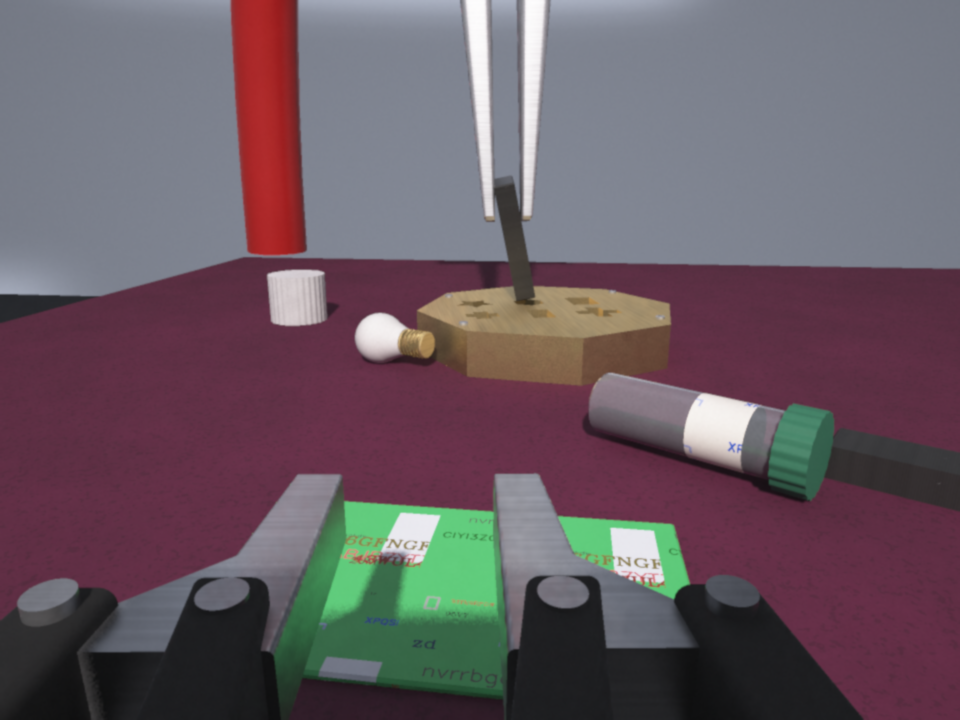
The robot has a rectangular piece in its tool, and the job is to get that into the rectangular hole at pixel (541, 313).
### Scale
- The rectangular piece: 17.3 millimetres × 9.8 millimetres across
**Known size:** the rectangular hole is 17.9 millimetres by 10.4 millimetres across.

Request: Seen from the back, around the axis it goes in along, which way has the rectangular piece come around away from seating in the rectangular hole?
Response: Clockwise
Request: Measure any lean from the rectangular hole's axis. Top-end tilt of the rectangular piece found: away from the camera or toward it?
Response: The top end is tilted 13° toward the camera.
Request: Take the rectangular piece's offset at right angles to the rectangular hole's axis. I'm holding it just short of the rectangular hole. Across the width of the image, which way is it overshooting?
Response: To the left.
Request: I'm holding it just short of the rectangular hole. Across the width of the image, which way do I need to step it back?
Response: To the right.
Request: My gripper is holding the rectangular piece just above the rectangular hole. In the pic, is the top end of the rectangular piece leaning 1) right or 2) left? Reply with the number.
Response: 2
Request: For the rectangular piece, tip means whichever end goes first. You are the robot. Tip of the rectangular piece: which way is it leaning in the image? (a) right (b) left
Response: a
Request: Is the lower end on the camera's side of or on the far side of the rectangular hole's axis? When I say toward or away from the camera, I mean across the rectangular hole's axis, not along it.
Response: Far side
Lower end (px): (524, 293)
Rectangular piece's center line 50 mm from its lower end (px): (506, 198)
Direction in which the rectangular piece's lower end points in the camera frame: [0.21, 0.87, 0.45]
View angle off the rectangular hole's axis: 78°
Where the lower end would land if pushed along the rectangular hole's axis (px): (524, 300)
